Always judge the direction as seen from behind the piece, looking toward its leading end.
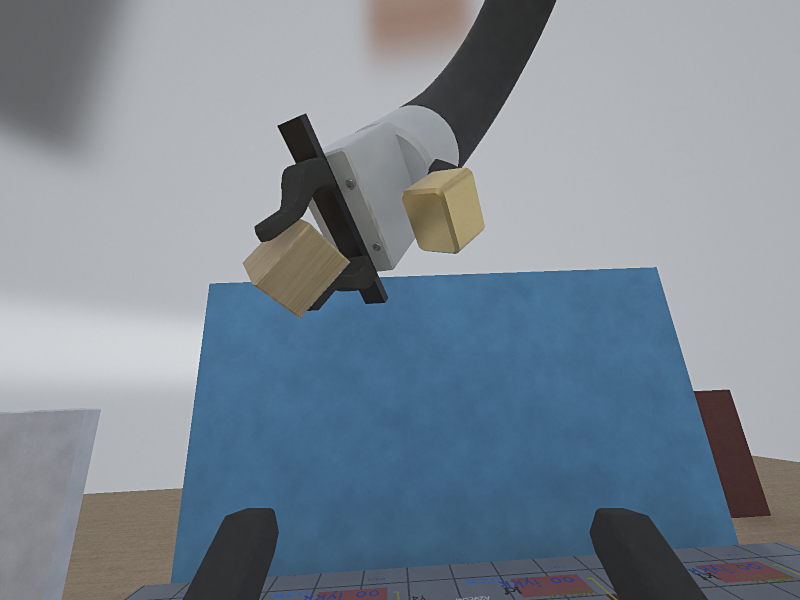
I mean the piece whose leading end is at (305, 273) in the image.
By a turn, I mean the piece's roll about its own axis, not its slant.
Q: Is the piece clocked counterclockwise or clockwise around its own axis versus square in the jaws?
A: clockwise
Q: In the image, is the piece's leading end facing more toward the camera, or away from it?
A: toward
